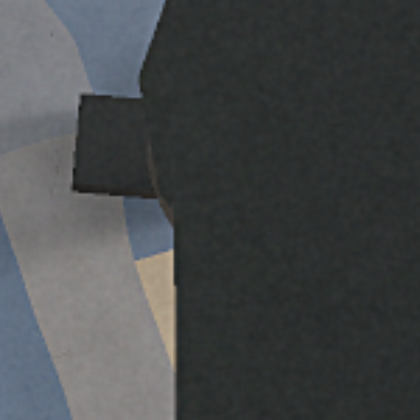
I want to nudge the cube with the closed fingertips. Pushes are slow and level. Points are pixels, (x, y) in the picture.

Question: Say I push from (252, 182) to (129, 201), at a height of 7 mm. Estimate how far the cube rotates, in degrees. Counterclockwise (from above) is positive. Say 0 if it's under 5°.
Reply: -34

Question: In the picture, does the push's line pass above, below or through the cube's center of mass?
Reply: Below it

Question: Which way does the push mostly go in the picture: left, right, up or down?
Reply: left
